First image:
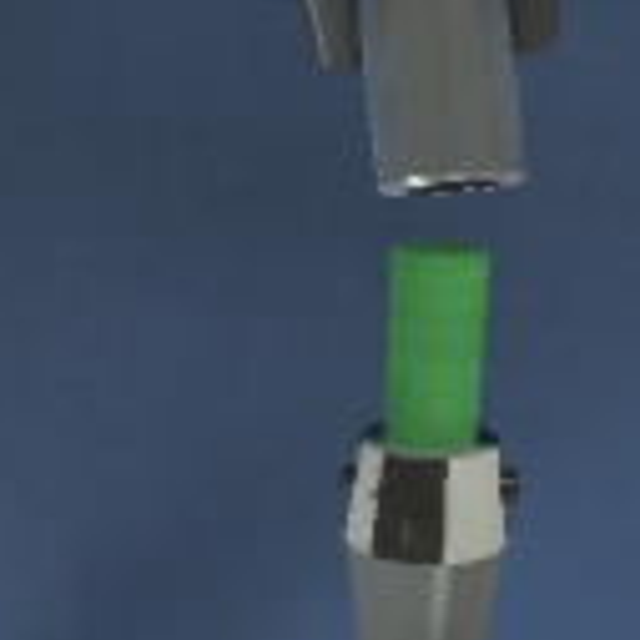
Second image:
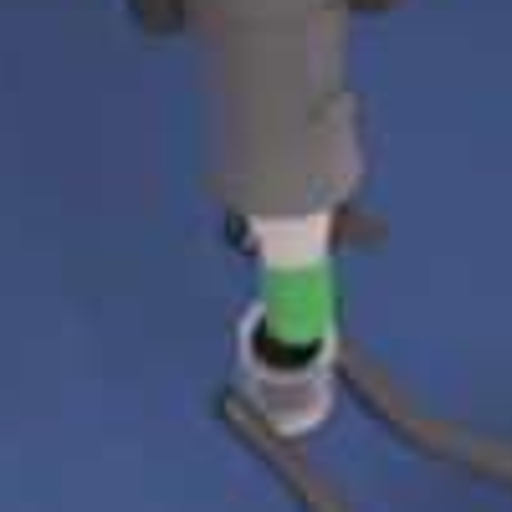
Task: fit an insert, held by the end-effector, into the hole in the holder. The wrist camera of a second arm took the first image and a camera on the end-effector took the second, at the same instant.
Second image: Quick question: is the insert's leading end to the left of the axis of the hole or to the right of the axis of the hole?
right
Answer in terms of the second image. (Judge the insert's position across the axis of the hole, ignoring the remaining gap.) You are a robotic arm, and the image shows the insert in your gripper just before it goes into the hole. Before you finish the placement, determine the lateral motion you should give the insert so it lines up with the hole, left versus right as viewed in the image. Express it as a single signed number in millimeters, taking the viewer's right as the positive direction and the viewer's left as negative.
-1.5 mm
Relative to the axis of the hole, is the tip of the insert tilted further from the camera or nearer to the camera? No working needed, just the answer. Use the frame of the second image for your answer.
nearer
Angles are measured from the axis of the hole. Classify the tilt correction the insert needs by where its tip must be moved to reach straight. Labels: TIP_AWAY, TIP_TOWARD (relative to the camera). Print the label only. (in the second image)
TIP_AWAY
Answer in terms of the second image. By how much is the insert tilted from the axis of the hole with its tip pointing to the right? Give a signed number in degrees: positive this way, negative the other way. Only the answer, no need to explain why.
+4
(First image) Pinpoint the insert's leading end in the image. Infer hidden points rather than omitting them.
(440, 247)
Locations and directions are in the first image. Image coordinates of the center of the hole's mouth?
(452, 186)
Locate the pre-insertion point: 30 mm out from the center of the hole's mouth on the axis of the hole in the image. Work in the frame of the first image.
(488, 525)
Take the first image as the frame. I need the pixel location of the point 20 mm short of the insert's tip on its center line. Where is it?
(429, 464)
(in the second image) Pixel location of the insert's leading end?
(299, 317)
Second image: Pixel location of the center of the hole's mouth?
(286, 338)
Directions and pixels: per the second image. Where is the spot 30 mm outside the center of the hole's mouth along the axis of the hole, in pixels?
(287, 238)
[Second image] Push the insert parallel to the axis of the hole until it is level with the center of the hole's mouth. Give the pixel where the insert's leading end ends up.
(299, 333)
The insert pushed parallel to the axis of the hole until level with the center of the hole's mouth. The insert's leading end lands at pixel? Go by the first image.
(433, 187)
